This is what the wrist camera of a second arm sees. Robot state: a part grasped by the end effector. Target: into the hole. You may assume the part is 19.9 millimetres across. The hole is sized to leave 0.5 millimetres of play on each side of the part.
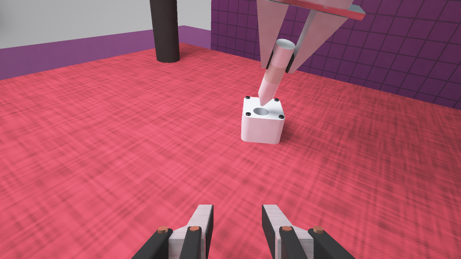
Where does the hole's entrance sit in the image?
(261, 111)

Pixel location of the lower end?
(261, 104)

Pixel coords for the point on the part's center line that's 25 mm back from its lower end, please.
(267, 90)

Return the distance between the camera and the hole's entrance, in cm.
28.2 cm

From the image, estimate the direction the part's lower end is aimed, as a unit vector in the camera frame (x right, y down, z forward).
[-0.17, 0.63, 0.76]

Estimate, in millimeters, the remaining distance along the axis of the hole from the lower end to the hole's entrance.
10 mm

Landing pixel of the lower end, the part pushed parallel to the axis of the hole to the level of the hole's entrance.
(260, 111)

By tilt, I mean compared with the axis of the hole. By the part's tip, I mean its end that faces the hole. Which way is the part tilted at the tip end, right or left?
Left

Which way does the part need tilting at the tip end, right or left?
Right

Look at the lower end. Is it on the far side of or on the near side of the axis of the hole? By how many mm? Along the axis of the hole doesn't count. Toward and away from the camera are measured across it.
Hard to tell from this view: somewhere between 3 mm to the near side and 9 mm to the far side. I'd look again from closer, or from another side.

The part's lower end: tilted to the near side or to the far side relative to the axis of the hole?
Far side

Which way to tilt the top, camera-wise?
Away from the camera.
